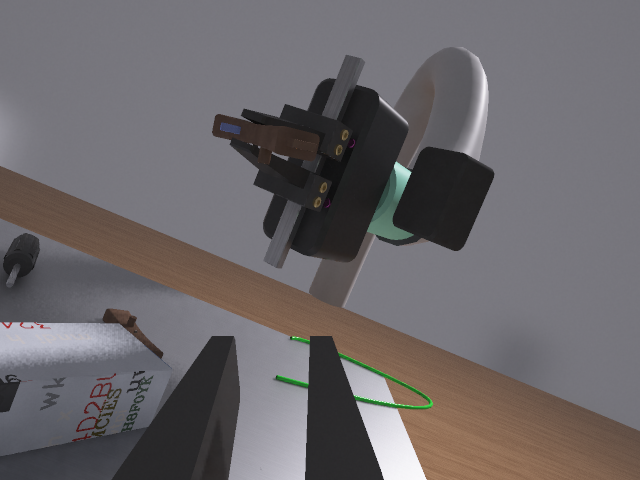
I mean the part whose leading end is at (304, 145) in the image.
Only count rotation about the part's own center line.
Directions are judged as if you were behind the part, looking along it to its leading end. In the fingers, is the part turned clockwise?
yes
